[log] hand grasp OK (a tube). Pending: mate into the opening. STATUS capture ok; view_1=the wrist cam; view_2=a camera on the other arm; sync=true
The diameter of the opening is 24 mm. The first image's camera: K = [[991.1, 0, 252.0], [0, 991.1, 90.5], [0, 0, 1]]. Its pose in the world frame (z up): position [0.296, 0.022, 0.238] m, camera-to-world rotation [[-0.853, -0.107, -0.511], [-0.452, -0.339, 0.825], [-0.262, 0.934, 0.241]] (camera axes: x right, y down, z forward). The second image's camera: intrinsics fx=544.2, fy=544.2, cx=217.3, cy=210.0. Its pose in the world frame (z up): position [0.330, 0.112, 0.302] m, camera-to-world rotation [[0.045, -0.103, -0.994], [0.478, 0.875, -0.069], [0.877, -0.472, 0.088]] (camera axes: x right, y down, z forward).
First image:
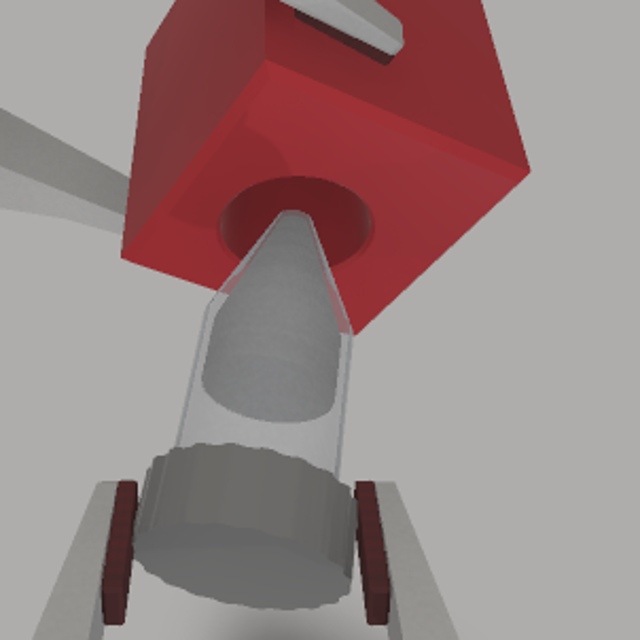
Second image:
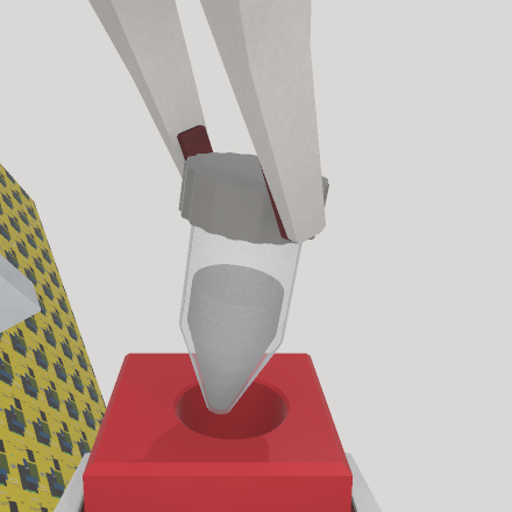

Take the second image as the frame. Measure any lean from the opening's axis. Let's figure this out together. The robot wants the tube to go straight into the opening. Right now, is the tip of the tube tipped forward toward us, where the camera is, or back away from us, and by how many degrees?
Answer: Back away from us, 6 degrees.
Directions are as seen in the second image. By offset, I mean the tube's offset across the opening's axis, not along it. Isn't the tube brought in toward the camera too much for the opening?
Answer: Yes
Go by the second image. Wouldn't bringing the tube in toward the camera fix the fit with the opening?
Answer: No
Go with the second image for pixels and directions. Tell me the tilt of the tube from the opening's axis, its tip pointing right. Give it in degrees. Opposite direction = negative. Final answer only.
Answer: -8
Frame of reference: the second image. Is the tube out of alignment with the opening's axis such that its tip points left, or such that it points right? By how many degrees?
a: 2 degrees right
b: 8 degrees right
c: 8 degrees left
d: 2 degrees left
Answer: c
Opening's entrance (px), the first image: (295, 230)
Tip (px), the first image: (294, 220)
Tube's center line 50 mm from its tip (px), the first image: (243, 545)
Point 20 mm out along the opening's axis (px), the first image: (300, 337)
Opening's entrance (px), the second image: (231, 403)
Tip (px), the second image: (218, 405)
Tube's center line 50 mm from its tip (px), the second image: (254, 184)
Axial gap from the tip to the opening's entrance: 0.6 mm
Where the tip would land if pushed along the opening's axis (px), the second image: (218, 408)
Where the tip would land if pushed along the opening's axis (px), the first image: (294, 217)
